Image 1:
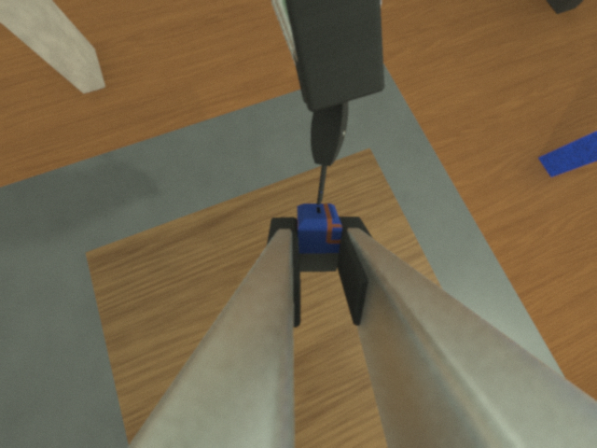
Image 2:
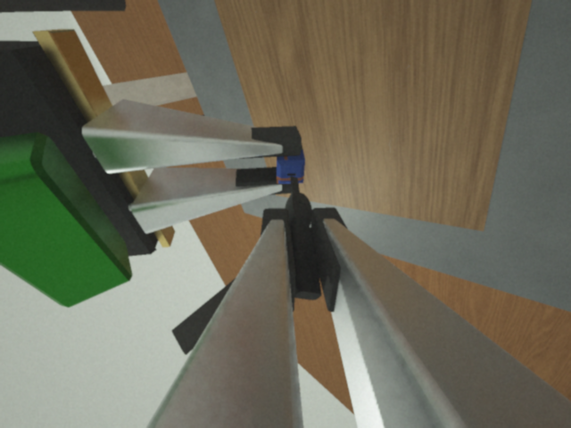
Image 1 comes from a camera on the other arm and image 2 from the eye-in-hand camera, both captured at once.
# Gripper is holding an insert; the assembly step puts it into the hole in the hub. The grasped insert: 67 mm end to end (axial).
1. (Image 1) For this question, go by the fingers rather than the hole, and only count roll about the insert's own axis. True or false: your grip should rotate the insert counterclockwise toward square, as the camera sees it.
True

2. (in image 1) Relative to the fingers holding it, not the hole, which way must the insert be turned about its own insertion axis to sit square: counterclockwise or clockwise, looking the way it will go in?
Counterclockwise

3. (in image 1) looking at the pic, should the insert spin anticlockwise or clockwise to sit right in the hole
anticlockwise

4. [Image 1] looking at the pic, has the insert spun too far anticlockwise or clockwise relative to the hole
clockwise

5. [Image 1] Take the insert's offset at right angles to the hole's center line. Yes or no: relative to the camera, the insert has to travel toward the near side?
Yes

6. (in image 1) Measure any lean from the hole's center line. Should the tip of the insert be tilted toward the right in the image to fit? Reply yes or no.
yes

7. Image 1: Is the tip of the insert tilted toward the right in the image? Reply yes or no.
no

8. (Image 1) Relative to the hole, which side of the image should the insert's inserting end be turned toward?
Right
